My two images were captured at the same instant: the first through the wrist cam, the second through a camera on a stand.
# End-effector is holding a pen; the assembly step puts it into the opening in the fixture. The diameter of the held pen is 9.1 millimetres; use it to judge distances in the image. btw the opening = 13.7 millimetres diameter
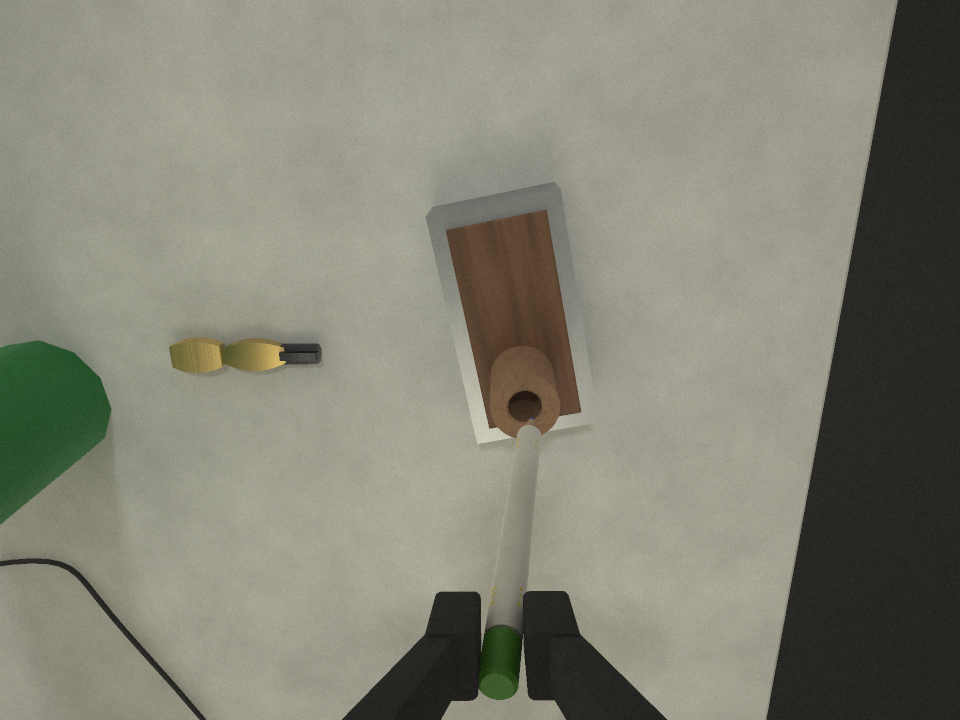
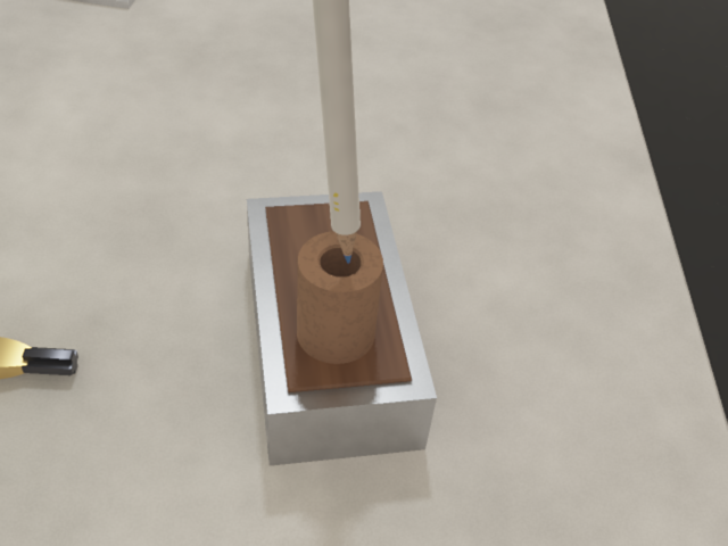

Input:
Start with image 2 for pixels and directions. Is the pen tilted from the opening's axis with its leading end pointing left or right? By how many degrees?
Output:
6 degrees right
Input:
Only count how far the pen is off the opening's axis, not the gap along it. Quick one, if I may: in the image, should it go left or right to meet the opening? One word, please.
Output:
left
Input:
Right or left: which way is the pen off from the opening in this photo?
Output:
It's off to the right.
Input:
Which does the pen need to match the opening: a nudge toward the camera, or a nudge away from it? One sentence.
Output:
It needs a nudge away from the camera.
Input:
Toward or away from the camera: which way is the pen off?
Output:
Toward the camera
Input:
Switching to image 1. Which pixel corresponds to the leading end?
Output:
[531, 418]
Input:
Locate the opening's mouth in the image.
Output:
[525, 407]
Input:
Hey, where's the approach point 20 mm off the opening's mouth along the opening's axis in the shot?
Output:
[527, 428]
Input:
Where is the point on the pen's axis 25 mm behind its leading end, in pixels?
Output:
[528, 445]
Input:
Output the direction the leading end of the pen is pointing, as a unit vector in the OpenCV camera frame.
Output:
[0.12, -0.33, 0.94]
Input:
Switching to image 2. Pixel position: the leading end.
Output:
[348, 262]
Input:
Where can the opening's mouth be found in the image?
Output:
[340, 260]
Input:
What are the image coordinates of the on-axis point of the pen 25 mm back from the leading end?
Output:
[344, 204]
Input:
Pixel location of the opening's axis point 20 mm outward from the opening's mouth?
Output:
[343, 215]
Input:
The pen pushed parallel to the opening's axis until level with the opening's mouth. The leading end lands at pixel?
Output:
[347, 268]
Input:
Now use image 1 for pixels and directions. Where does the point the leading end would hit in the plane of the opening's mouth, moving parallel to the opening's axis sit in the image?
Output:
[531, 415]
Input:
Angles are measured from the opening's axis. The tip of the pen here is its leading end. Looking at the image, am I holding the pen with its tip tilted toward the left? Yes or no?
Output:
No
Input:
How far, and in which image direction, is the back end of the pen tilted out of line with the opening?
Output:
6° to the left
